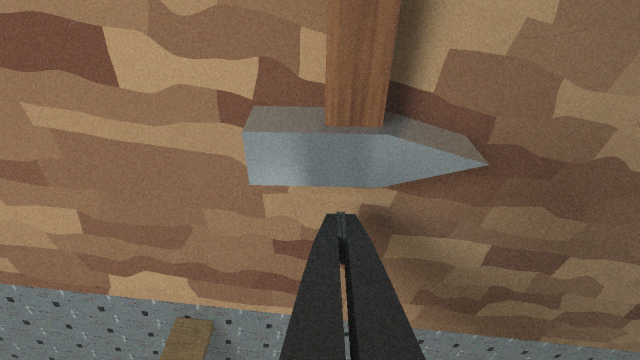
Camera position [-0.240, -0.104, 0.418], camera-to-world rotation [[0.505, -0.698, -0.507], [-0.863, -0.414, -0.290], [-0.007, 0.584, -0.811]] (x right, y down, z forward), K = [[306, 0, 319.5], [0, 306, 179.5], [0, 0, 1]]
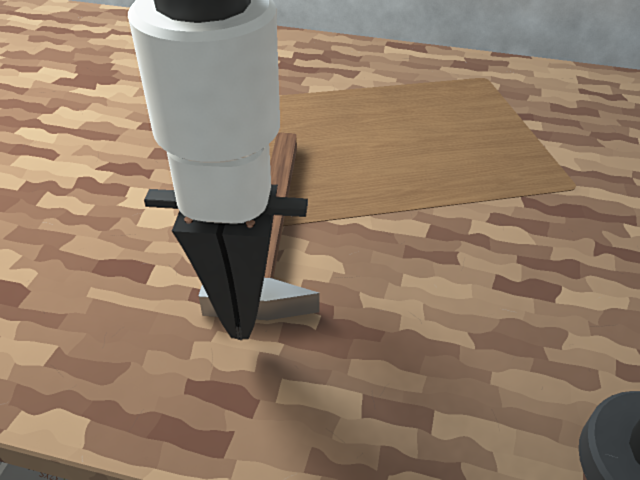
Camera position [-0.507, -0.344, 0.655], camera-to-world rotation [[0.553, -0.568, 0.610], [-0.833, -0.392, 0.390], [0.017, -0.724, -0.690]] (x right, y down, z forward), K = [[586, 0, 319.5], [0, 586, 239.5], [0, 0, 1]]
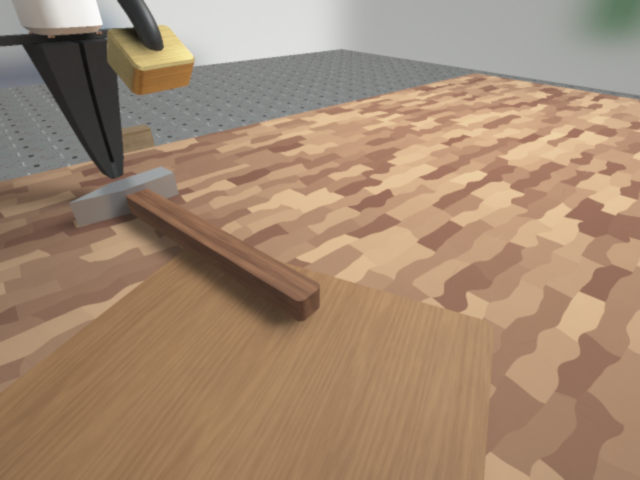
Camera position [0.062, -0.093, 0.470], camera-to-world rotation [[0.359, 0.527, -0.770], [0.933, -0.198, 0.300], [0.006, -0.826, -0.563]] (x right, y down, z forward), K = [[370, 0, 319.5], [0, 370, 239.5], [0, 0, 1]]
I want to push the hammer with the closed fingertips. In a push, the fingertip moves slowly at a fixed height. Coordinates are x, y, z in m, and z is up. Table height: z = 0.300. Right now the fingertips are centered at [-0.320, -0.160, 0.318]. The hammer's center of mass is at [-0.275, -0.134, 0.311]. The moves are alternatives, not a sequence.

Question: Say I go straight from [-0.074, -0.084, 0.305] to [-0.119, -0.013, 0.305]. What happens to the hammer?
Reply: It slides, and turns counterclockwise by about 15° (seen from above).

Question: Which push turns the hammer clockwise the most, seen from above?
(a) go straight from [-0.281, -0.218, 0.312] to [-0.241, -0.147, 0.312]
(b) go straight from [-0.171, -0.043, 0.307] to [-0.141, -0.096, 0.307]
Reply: (b)

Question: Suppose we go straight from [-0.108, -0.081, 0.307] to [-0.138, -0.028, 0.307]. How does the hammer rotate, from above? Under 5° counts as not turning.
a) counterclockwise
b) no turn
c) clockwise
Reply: a

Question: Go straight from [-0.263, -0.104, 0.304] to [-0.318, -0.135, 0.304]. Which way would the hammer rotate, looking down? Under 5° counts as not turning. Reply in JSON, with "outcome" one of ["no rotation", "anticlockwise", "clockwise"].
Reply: {"outcome": "anticlockwise"}

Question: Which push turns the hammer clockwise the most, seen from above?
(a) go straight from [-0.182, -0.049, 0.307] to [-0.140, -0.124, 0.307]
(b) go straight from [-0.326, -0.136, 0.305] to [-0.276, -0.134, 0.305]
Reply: (a)

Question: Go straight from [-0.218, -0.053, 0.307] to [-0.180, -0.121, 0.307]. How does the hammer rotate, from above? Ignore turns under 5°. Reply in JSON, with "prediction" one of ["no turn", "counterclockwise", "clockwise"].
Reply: {"prediction": "clockwise"}
